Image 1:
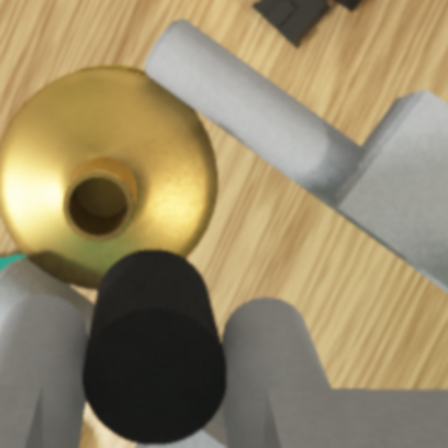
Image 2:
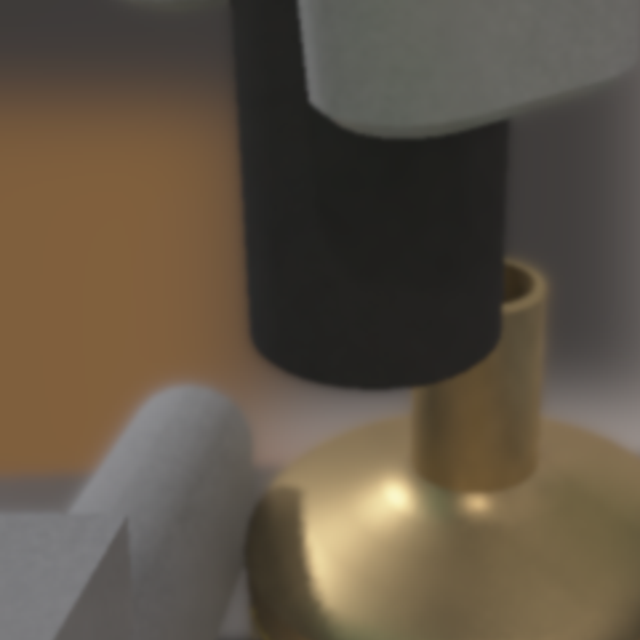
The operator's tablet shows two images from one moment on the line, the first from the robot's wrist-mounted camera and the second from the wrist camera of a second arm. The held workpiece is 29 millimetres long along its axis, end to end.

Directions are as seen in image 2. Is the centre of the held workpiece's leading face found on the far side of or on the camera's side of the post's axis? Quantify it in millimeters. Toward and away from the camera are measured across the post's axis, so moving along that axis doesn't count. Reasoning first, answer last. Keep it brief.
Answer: Leading end at (376, 330), post at (479, 281)
Gap along the axis ≈ 2.9 mm
Pushed straight on, it lands at (376, 371)
Its miss has a component of 89.4 px towards the camera
Scale that way ≈ 6.65 px/mm
Offset = 89.4 / 6.65 = 13.4 mm
Answer: camera's side, 13.4 mm
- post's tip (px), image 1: (98, 206)
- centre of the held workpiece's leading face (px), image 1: (152, 303)
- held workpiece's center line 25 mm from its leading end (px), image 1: (154, 364)
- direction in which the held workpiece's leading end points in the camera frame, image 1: [-0.03, -0.23, 0.97]
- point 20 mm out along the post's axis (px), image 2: (485, 7)
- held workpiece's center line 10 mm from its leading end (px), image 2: (375, 181)
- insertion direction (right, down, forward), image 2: [-0.03, 0.89, 0.45]
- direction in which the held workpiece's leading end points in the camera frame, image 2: [-0.04, 0.89, 0.46]
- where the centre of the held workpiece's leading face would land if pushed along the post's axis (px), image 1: (152, 298)
